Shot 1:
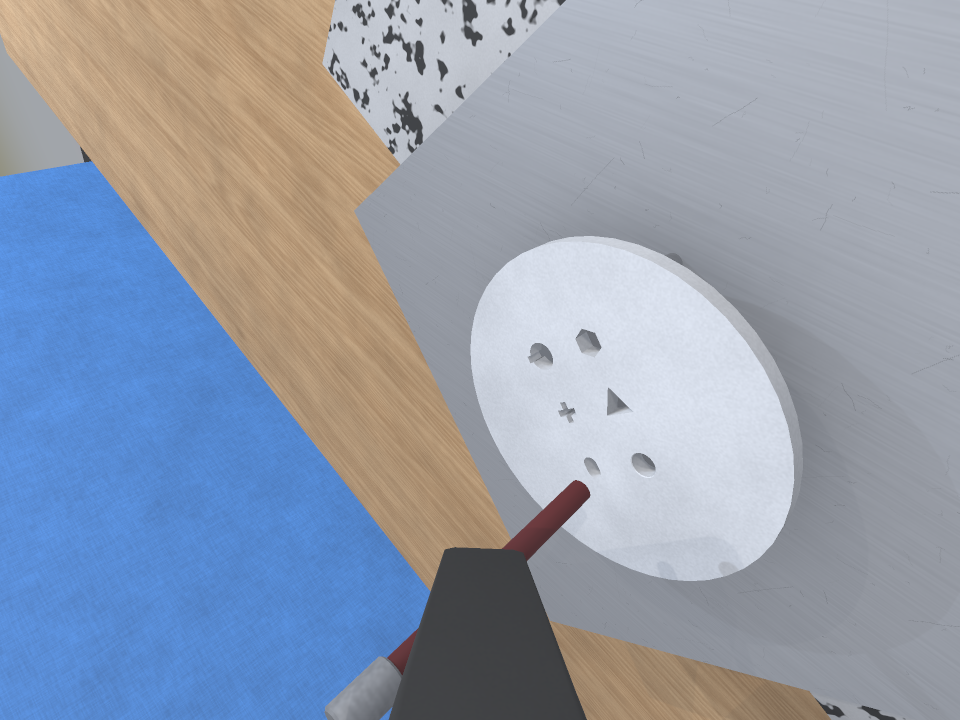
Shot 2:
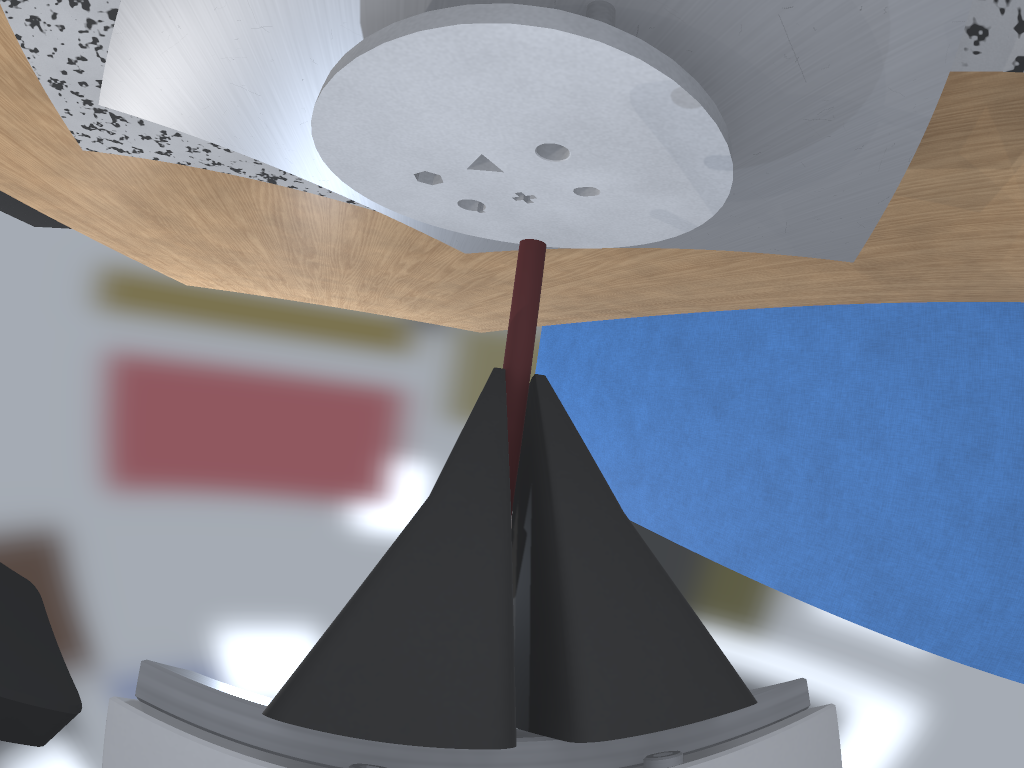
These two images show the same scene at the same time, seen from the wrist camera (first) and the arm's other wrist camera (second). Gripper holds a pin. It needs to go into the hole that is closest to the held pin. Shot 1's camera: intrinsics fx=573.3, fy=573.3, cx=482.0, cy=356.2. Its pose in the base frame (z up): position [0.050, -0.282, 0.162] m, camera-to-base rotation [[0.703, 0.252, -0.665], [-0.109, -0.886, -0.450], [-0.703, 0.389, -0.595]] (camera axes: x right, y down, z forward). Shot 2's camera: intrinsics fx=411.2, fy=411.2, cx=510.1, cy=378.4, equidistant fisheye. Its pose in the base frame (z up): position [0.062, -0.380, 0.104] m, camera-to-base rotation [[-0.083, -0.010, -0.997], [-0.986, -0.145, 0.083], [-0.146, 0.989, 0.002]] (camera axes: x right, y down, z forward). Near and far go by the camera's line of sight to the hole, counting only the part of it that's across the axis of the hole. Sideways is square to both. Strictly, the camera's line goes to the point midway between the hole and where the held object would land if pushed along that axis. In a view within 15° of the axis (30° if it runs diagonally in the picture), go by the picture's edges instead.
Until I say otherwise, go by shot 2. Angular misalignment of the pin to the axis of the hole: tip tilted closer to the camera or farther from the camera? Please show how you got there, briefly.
If it were straight, the pin would be seen about 71° from end-on
It's seen about 69° from end-on
Its tail end leans 71 - 69 = 2° closer to the camera, so its tip points farther from the camera
=> Farther

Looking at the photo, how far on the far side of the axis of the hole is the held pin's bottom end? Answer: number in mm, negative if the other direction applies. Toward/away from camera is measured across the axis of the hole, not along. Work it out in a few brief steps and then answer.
Shot 2: tip at x=533, y=244, hole at x=552, y=152
Shot 1: tip at x=580, y=489, hole at x=643, y=465
Let g be the gap along the axis, d the offset away from shot 2's camera, and s the offset to the right in shot 2
s ≈ -1.3 mm
In shot 2 it looks 18.7 mm out along the axis: 0.85 g + 0.53 d = 18.7
In shot 1 it looks -5.6 mm across the axis (down is positive): -0.87 d + 0.49 s = -5.6
Solving: g = 18.4 mm, d = 5.7 mm
=> 5.7

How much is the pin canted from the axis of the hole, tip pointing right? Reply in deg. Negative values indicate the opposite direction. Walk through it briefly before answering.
Tip at x=533, y=244
30 mm back along its center line: x=513, y=394
If it were straight, that would be at x=511, y=393
The difference has a component of 2.6 px right
At about 5.25 px/mm, that's 2.6 / 5.25 = 0.5 mm
Its tail end leans asin(0.5 / 30) = 1° that way, so its tip points left
=> -1
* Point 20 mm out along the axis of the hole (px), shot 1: x=596, y=508
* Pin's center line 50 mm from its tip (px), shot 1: x=426, y=640
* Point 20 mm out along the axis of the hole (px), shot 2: x=540, y=242
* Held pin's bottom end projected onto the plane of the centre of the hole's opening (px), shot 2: x=544, y=165
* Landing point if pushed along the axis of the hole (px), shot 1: x=623, y=451

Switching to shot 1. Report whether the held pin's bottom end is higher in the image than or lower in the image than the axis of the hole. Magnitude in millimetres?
Higher, 5.6 mm

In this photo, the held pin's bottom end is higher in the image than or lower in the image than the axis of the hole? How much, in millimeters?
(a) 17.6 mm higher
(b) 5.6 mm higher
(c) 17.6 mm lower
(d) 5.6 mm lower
b

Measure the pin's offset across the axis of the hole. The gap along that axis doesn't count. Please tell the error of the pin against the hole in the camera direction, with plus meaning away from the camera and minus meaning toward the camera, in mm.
+1.7 mm

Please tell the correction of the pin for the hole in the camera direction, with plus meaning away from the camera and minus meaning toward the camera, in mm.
-1.7 mm
